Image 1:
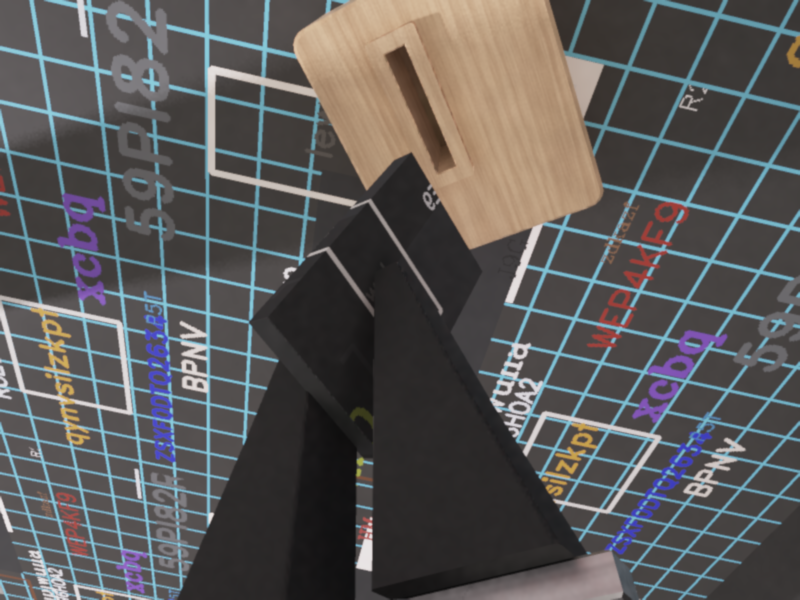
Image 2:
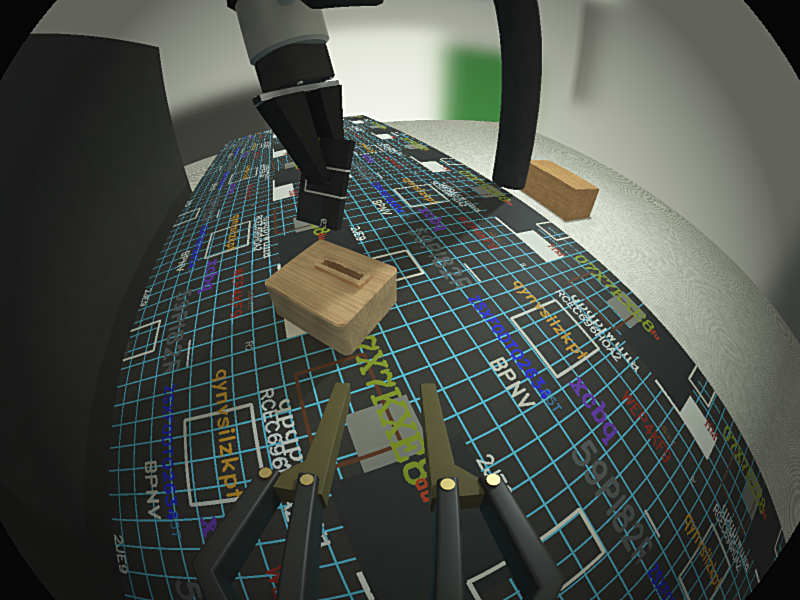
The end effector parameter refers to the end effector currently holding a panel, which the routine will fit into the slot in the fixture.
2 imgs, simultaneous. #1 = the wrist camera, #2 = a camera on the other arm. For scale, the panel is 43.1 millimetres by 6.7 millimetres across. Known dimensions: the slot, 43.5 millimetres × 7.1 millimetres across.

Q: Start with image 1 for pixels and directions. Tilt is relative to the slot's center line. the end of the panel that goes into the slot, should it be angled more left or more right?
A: left

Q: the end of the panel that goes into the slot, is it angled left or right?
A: right

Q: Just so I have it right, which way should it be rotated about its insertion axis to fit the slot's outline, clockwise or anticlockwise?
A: Clockwise

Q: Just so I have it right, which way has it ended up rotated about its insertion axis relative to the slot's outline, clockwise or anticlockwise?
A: Anticlockwise

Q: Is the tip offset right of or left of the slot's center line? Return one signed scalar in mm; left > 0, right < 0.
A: -10.3

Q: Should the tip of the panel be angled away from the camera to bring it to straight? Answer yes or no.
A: yes

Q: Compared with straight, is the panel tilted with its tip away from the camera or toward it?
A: It's tilted with its tip toward the camera.

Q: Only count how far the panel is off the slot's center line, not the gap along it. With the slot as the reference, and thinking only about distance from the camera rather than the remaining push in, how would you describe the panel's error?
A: Further from the camera than the target
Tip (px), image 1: [440, 217]
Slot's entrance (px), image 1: [422, 113]
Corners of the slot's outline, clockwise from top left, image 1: [384, 55], [404, 45], [456, 166], [437, 174]
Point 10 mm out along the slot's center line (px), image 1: [420, 122]
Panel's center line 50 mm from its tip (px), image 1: [364, 328]
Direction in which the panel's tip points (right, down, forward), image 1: [0.41, -0.63, 0.66]
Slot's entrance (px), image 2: [341, 268]
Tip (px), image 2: [317, 224]
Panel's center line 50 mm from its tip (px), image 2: [325, 164]
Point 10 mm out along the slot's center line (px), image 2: [340, 259]
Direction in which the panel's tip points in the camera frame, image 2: [-0.20, 0.87, 0.46]
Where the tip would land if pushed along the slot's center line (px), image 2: [324, 260]
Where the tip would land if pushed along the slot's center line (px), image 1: [444, 170]

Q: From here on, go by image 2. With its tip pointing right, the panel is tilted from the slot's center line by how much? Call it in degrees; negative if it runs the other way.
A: -15
